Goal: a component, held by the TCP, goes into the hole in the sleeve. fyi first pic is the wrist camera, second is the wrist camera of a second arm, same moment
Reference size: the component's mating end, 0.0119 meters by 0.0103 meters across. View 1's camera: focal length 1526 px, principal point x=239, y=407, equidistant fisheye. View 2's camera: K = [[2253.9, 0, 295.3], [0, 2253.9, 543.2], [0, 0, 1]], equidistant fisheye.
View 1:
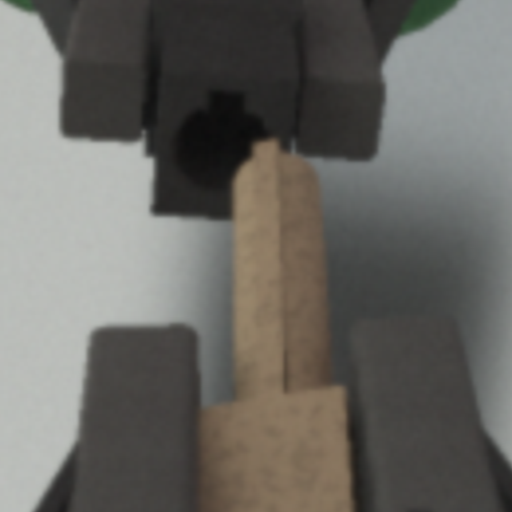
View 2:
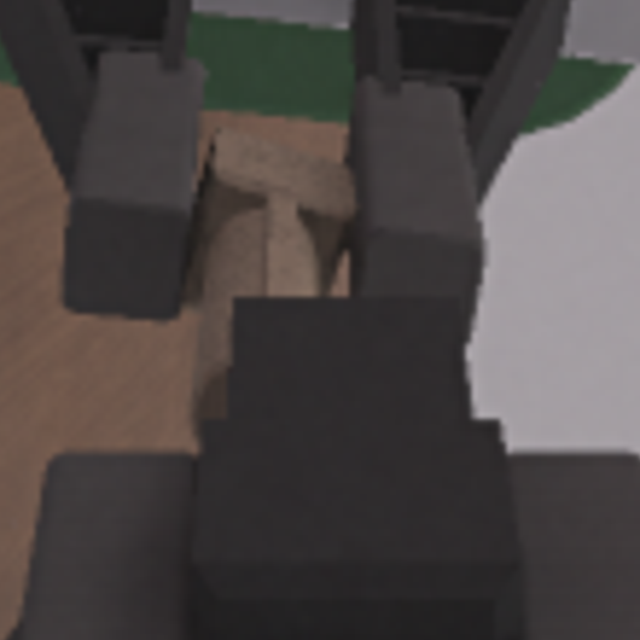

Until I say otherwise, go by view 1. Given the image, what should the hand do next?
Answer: Swing the component's back end 11° toward the viewer, pivoting on its leading end. Roll it 18° clockwise, as seen from its back end. Shift the component 6 mm to the left and 3 mm toward the viewer. Then slide it straight in.
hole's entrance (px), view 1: x=223, y=150
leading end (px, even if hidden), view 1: x=277, y=183
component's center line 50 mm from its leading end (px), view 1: x=286, y=501
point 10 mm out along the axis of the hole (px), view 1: x=223, y=187
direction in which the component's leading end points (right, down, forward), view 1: [0.00, -0.72, 0.70]
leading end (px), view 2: x=255, y=416
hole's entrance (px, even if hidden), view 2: x=343, y=410
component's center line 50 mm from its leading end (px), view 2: x=262, y=237
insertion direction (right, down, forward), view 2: [0.00, 0.56, -0.83]
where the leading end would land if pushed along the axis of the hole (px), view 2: x=254, y=437
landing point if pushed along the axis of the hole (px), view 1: x=276, y=172
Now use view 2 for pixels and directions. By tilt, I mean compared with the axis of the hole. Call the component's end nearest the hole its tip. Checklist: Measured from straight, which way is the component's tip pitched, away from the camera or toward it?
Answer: The tip is pitched 11° toward the camera.
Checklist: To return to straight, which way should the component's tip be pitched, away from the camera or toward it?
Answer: The tip should be pitched 11° away from the camera.
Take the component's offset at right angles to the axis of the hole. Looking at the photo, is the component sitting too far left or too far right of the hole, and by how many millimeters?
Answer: Too far left, 7 mm
